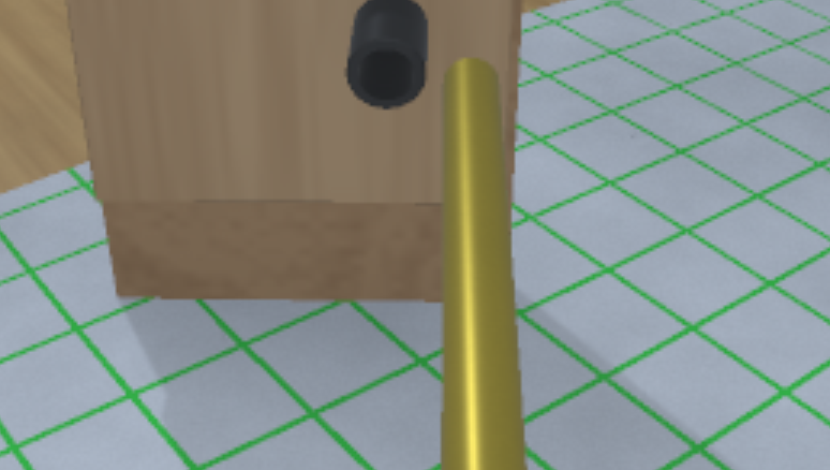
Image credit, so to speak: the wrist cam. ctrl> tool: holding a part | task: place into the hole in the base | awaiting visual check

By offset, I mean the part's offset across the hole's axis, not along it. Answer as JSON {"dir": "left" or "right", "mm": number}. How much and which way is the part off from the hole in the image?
{"dir": "right", "mm": 12}
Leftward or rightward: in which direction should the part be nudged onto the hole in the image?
Leftward
